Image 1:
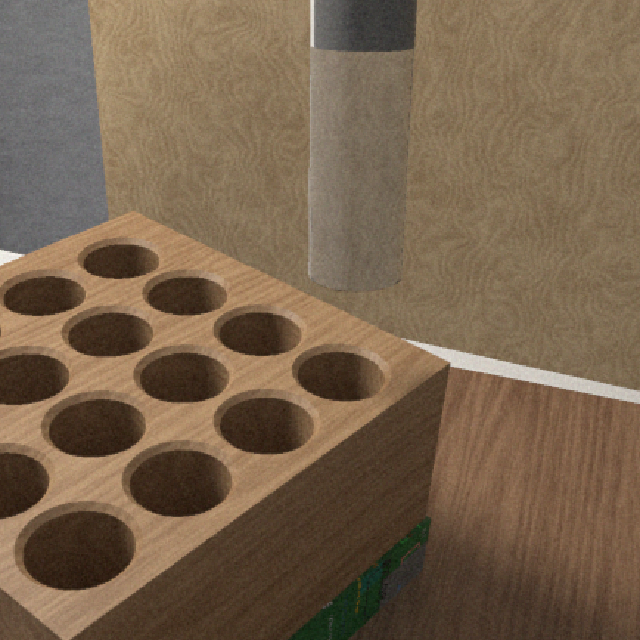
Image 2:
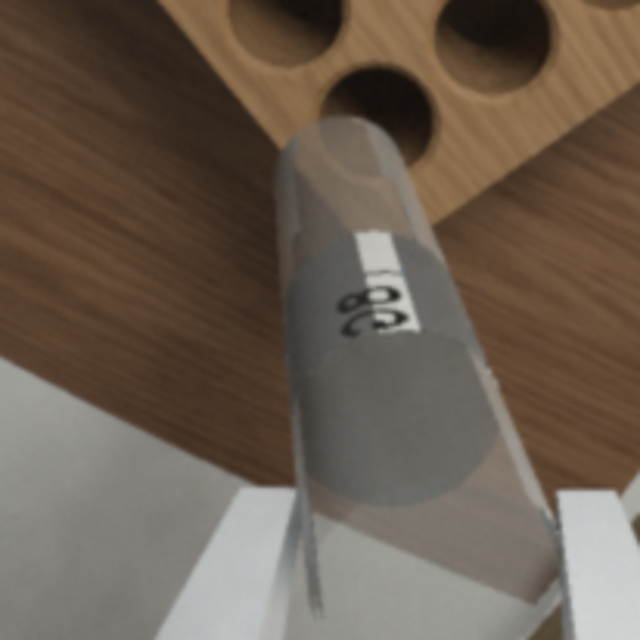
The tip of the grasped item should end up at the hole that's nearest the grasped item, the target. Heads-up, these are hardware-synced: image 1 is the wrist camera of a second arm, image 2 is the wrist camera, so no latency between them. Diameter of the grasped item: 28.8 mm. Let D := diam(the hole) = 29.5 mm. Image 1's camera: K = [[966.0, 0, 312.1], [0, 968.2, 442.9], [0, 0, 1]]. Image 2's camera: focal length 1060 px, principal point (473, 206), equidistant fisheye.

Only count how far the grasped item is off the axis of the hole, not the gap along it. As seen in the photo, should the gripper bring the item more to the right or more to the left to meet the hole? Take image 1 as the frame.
It should bring it more to the left.
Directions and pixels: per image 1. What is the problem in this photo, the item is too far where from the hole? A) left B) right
B
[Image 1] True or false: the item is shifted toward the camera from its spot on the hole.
True
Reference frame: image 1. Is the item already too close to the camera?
Yes
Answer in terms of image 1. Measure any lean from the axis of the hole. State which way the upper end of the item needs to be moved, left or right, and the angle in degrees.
Right, 3 degrees
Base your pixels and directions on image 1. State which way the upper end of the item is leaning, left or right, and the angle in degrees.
Left, 3 degrees
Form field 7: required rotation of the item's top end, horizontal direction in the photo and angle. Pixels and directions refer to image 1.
Right, 3°
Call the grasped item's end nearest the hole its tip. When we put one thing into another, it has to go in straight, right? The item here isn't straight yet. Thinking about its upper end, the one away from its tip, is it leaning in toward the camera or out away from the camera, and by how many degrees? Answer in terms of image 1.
Out away from the camera, 11 degrees.
